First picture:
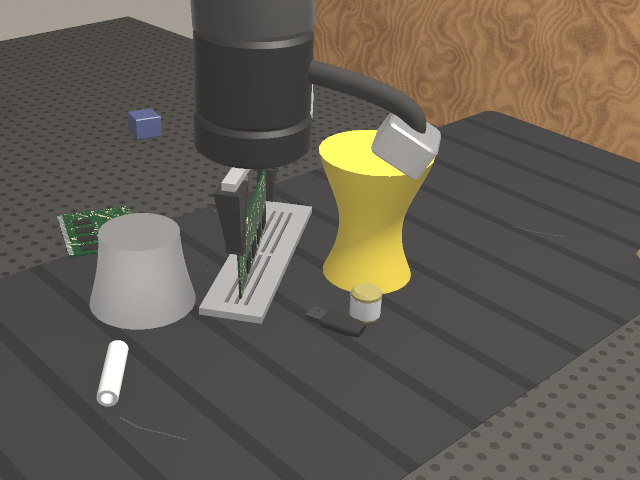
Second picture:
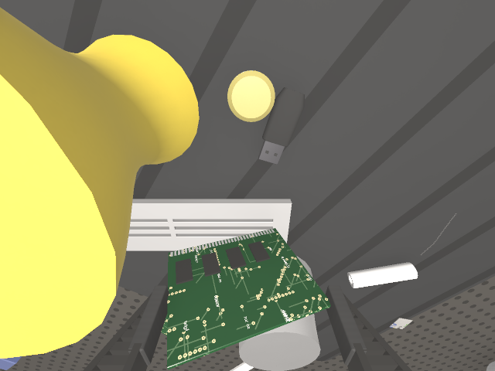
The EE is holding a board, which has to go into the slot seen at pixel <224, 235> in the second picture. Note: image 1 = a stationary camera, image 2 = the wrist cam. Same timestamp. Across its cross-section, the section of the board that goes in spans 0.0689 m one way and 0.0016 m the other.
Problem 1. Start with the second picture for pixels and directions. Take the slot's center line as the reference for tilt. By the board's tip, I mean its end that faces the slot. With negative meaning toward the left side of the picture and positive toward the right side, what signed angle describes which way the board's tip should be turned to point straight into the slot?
+18.2°

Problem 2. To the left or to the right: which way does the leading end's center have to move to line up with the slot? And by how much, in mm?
1.6 mm left

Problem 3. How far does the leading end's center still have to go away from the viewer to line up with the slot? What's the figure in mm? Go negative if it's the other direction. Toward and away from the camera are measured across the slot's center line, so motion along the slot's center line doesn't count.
11.2

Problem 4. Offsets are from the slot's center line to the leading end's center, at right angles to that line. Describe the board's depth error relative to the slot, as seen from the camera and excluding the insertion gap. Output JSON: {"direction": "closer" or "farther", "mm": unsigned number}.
{"direction": "closer", "mm": 11.2}

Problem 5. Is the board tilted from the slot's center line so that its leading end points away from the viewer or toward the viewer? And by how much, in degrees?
6.1° away

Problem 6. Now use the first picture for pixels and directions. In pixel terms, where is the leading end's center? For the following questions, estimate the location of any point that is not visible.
[253, 261]

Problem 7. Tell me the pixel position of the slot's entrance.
[239, 276]

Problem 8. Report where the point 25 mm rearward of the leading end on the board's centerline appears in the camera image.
[252, 237]

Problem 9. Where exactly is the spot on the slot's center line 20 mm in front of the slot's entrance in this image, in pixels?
[239, 252]

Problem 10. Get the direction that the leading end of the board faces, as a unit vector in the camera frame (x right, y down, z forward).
[-0.03, 0.67, 0.74]

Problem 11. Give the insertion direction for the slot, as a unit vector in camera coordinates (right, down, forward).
[-0.05, 0.87, 0.48]

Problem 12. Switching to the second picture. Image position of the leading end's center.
[225, 240]

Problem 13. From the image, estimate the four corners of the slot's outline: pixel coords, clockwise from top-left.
[176, 234], [271, 234], [271, 236], [176, 236]

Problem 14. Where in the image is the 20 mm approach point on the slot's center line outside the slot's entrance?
[220, 257]

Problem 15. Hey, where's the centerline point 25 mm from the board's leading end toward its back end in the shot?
[236, 270]

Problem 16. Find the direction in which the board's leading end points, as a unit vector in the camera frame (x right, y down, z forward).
[-0.32, -0.41, 0.85]

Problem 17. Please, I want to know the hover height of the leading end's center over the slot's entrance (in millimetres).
16.0

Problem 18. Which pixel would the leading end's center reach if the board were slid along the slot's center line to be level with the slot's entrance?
[227, 223]

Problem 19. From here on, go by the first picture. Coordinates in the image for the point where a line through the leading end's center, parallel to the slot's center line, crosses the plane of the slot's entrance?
[253, 280]

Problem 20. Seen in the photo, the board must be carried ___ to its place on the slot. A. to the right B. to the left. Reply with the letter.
B

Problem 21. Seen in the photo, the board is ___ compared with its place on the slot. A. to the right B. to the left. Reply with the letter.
A
